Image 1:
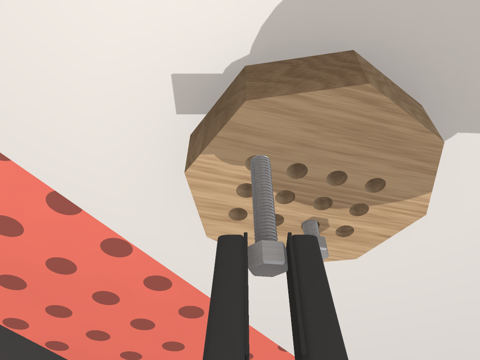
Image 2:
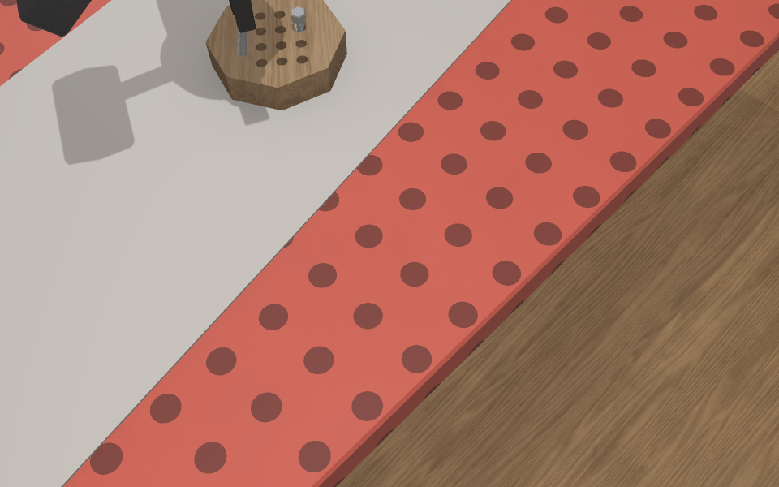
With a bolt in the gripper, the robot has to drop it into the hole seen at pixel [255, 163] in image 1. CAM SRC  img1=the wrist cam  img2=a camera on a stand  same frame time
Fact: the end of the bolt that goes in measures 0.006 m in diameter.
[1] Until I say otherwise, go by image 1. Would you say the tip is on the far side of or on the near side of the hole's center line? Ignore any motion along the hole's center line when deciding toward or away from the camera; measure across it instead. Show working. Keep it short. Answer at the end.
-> Image 1: tip at (260,160), hole at (255,163)
Image 2: tip at (242,54), hole at (261,63)
Let g be the gap along the axis, d the offset away from image 1's camera, and s the offset to the right in image 1
s ≈ 1.4 mm
In image 1 it looks -0.8 mm out along the axis: 0.66 g + 0.75 d - 0.01 s = -0.8
In image 2 it looks -10.8 mm across the axis (right is positive): 0.98 d - 0.18 s = -10.8
Solving: g = 11.0 mm, d = -10.8 mm
Final answer: near side
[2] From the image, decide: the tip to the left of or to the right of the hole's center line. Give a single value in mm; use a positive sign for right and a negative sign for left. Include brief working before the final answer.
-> Tip at (260,160), hole at (255,163)
Gap along the axis ≈ 11.1 mm
Pushed straight in, it lands at (258,137)
Its miss has a component of 4.3 px right
Scale that way ≈ 3.09 px/mm
Offset = 4.3 / 3.09 = 1.4 mm
Final answer: 1.4
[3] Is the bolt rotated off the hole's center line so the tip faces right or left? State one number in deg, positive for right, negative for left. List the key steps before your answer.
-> Tip at (260,160)
30 mm back along its center line: (267,256)
If it were straight, that would be at (264,243)
The difference has a component of 2.2 px right
At about 4.12 px/mm, that's 2.2 / 4.12 = 0.5 mm
Its tail end leans asin(0.5 / 30) = 1° that way, so its tip points left
Final answer: -1
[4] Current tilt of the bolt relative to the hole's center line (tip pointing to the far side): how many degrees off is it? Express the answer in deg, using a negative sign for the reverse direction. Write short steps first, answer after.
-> If it were straight, the bolt would be seen about 41° from end-on
It's seen about 53° from end-on
Its tail end leans 53 - 41 = 12° to the far side, so its tip points to the near side
Final answer: -12
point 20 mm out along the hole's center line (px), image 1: (257,208)
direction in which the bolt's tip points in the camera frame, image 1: [-0.03, -0.82, 0.57]
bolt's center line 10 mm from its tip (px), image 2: (242,41)
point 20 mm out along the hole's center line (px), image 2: (256,40)
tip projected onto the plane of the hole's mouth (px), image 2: (244,66)
